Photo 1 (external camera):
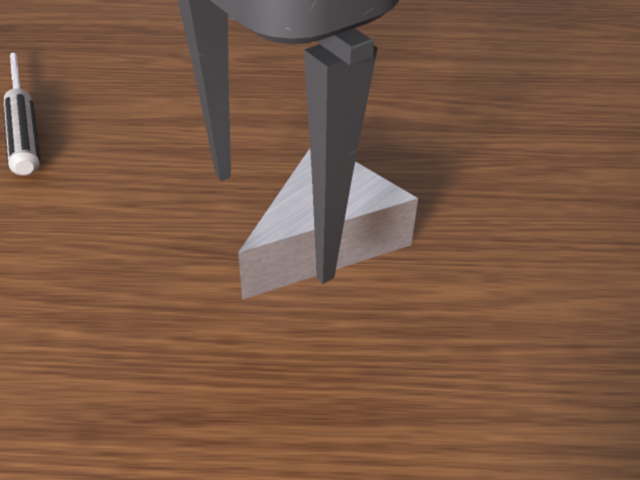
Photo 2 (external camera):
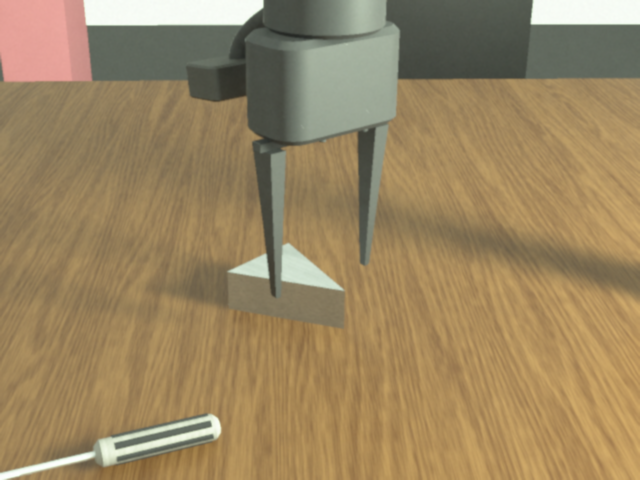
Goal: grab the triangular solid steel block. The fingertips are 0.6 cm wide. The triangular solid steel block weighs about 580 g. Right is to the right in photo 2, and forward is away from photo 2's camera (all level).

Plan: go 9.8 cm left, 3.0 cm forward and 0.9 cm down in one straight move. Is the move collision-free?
No
